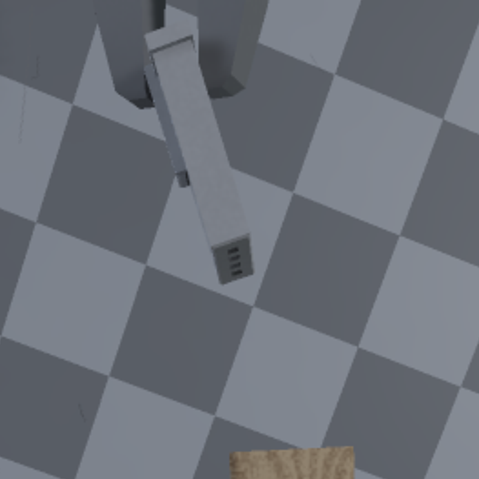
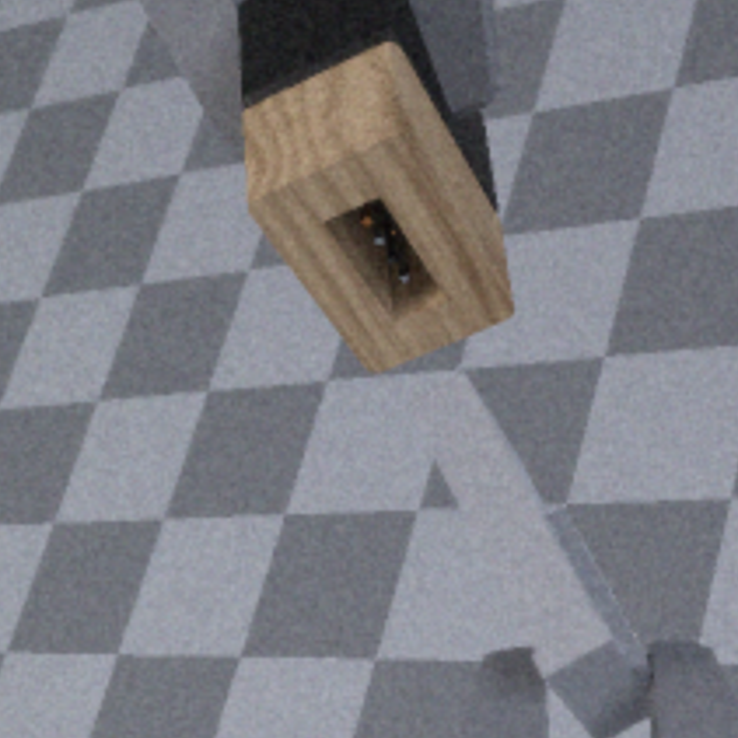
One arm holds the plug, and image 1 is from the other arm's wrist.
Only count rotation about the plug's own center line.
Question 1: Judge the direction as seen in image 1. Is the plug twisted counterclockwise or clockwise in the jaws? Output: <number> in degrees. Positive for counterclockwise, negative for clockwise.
-19

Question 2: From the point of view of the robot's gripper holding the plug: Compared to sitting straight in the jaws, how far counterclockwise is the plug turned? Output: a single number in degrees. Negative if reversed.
19
